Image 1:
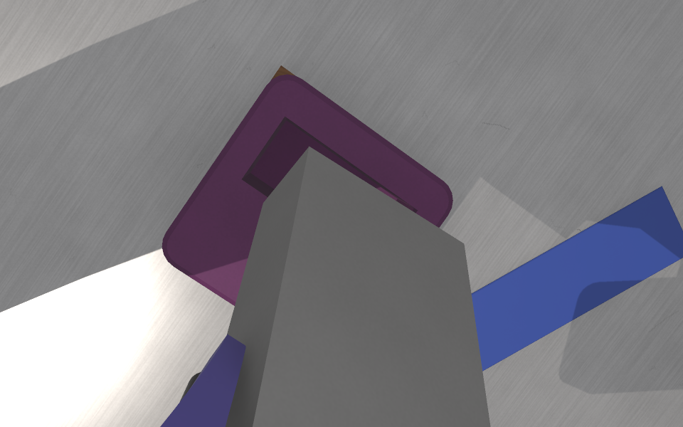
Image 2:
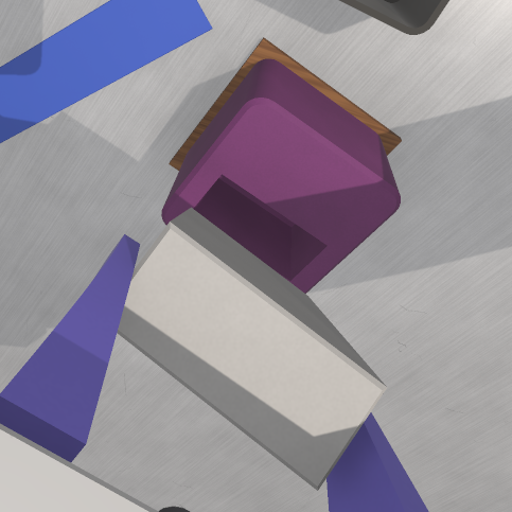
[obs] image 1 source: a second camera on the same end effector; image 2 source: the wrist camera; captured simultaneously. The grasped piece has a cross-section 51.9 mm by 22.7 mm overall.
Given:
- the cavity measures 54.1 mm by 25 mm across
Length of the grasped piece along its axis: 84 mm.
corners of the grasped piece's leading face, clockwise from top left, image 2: [191, 210], [304, 296], [269, 345], [156, 258]
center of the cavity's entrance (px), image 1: [330, 195]
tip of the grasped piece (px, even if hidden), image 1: [365, 221]
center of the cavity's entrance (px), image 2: [257, 229]
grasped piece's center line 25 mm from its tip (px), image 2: [232, 291]
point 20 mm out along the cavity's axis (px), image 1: [335, 201]
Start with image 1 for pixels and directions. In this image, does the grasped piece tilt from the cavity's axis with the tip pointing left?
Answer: no
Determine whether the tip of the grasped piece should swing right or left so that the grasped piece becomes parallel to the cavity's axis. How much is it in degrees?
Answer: 8° left
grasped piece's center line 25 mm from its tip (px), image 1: [361, 286]
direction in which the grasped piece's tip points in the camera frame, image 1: [0.07, -0.62, 0.78]
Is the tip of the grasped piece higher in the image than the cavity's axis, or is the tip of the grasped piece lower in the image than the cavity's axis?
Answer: lower
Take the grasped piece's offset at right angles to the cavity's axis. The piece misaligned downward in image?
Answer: Yes
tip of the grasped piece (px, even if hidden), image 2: [230, 277]
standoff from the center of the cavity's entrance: 35.1 mm
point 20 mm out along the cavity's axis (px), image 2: [253, 260]
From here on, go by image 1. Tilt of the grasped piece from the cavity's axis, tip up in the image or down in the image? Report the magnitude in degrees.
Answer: 31° up
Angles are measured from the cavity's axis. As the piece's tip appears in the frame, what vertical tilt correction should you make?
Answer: Tip tilted down
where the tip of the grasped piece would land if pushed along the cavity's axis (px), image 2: [240, 220]
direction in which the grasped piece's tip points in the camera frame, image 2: [-0.01, 0.11, 0.99]
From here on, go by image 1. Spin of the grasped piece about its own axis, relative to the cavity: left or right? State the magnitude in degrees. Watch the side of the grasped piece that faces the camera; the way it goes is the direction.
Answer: 0°
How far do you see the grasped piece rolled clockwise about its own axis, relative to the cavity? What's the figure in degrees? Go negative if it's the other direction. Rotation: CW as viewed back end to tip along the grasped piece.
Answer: 0
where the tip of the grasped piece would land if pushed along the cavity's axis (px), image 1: [352, 207]
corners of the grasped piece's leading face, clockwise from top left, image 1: [310, 148], [459, 241], [411, 283], [268, 200]
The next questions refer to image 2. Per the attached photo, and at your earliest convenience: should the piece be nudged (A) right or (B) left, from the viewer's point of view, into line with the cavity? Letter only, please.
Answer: A
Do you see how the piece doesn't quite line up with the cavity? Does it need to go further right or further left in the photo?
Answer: It needs to go further right.
